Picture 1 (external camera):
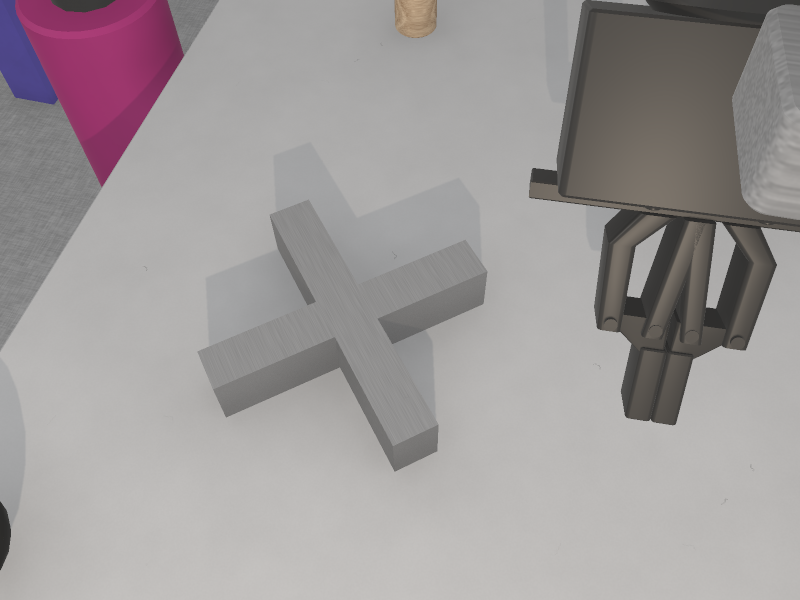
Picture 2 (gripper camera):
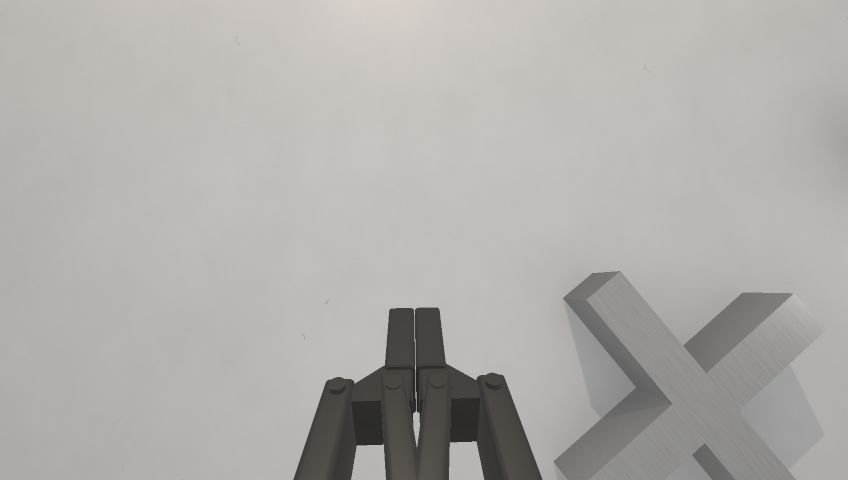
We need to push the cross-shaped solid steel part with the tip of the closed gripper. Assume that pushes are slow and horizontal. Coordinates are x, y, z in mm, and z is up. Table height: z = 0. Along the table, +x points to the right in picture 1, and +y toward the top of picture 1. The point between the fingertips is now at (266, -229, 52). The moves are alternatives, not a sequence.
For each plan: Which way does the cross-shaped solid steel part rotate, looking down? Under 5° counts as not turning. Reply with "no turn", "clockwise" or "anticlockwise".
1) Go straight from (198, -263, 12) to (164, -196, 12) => no turn
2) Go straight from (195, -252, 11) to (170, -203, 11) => no turn
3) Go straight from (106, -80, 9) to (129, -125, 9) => no turn
